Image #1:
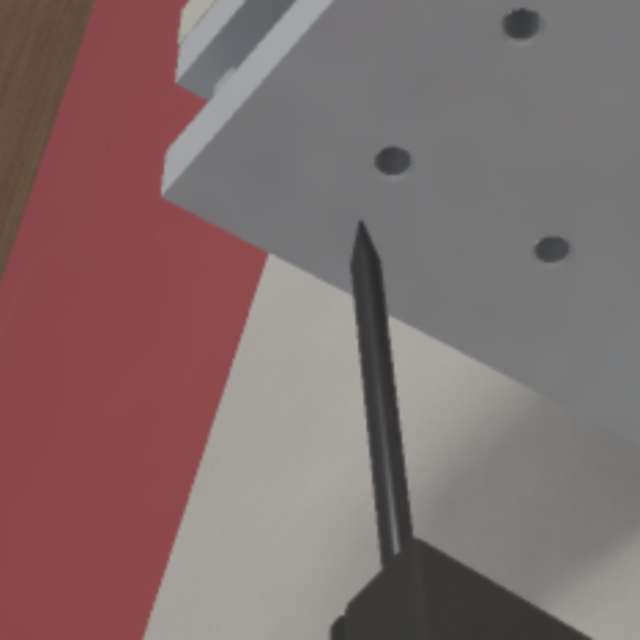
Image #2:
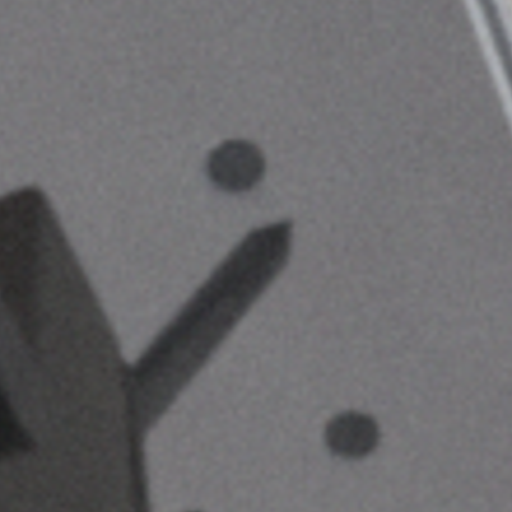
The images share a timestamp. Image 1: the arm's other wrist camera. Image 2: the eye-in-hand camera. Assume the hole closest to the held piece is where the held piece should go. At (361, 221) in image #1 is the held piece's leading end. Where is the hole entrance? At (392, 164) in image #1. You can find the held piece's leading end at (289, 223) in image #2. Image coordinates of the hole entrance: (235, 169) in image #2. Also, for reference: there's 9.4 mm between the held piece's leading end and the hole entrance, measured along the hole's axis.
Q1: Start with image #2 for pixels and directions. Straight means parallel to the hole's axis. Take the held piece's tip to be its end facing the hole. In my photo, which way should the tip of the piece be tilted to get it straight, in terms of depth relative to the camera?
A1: Toward the camera
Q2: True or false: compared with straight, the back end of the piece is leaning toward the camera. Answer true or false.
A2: true
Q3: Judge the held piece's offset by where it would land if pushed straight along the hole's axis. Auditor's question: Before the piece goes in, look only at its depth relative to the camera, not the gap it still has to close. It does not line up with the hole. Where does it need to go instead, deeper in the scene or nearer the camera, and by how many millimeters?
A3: Deeper in the scene, 1.8 mm
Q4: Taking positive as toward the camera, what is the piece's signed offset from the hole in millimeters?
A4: +1.8 mm
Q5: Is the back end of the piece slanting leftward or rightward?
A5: It slants leftward.
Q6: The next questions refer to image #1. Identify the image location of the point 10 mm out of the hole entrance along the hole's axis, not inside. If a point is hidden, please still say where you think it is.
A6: (396, 241)
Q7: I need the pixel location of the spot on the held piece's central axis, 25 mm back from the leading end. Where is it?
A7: (393, 512)
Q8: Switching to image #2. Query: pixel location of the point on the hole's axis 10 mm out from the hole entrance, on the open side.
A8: (227, 253)
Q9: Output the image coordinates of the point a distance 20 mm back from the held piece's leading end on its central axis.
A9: (155, 379)
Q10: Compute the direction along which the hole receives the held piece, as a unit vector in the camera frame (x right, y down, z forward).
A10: [0.13, -0.47, 0.87]
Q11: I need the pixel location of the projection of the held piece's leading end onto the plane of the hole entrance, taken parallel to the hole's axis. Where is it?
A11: (292, 145)
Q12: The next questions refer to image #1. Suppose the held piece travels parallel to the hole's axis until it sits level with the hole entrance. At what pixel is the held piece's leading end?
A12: (359, 148)
